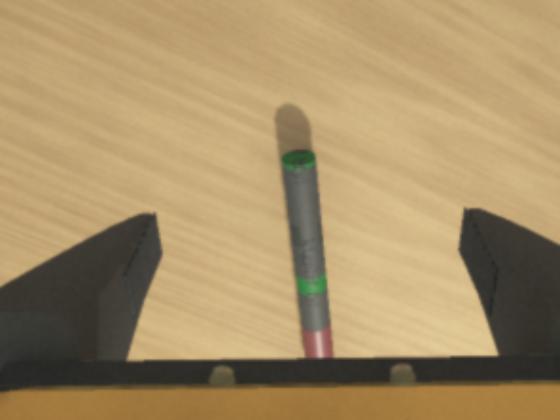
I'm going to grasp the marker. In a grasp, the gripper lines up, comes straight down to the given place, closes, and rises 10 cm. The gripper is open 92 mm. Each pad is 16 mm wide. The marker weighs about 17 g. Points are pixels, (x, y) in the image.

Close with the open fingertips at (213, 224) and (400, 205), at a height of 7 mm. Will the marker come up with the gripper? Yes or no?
Yes
